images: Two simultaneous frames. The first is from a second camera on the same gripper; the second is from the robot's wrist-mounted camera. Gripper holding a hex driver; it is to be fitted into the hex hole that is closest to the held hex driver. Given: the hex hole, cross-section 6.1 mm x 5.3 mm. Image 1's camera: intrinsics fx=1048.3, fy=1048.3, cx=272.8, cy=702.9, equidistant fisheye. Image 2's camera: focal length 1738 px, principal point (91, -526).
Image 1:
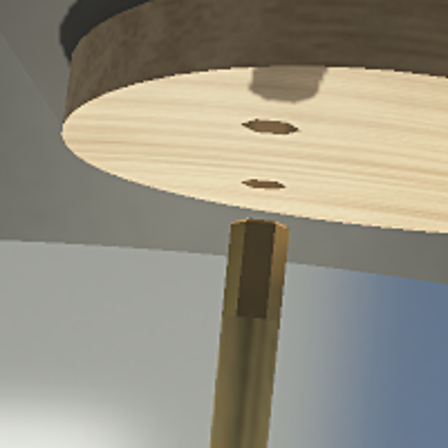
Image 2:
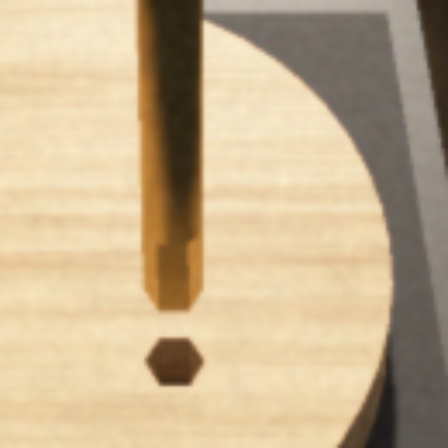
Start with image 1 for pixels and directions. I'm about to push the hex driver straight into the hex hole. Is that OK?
Yes. It's lined up and straight, so guide it straight in.
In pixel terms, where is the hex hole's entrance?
(270, 127)
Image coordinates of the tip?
(260, 223)
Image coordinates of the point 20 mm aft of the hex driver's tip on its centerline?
(241, 417)
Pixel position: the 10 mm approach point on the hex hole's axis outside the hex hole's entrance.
(260, 220)
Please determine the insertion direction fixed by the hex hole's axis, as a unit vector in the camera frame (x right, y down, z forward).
[0.10, -0.96, -0.28]
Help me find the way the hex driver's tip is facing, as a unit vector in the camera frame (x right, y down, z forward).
[0.10, -0.96, -0.28]
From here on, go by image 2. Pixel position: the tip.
(173, 291)
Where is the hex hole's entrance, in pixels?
(174, 361)
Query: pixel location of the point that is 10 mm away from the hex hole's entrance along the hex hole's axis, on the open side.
(173, 294)
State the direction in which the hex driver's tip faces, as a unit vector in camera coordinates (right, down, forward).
[0.03, 0.89, 0.46]
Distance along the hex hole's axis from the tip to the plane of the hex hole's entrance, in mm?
10.3 mm
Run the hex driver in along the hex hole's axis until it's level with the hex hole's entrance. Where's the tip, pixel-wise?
(174, 360)
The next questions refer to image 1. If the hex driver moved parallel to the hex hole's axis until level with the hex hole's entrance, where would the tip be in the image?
(270, 127)
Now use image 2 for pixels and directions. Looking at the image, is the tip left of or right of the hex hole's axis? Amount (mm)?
0.0 mm
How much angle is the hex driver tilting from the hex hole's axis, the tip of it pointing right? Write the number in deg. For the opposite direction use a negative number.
0
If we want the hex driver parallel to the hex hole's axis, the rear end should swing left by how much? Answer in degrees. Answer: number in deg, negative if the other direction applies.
0
